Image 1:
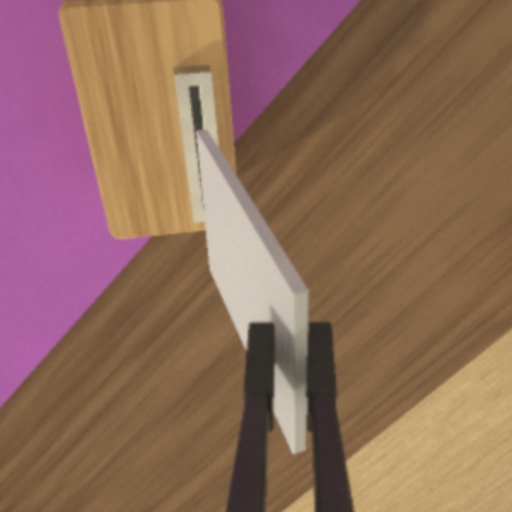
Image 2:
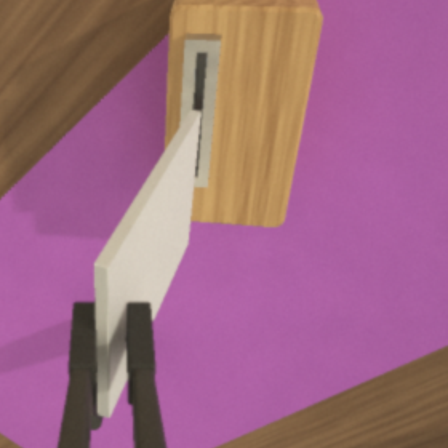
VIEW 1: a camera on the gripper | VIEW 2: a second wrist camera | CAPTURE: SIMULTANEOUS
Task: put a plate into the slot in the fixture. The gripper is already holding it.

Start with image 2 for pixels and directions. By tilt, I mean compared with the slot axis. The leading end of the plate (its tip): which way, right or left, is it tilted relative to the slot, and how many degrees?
Right, 11°
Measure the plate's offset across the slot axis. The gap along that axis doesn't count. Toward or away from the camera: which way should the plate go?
Toward the camera
